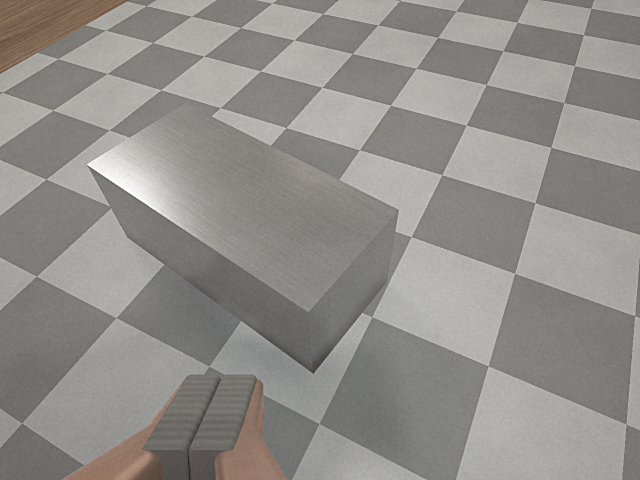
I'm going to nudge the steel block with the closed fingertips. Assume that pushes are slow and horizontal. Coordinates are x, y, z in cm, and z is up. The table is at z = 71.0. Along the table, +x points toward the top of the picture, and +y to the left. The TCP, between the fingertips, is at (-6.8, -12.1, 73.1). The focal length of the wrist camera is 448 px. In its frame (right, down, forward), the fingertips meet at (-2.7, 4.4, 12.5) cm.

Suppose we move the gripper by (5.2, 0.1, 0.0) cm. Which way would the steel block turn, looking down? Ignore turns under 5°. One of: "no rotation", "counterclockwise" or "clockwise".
counterclockwise

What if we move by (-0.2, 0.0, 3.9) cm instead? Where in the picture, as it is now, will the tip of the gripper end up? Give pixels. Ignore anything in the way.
(186, 338)

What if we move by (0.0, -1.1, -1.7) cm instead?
(267, 418)

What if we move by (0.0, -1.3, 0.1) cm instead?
(269, 397)

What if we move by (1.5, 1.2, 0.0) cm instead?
(190, 350)

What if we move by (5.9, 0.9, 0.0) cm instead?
(221, 236)

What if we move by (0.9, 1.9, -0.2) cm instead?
(165, 373)

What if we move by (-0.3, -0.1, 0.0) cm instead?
(223, 408)
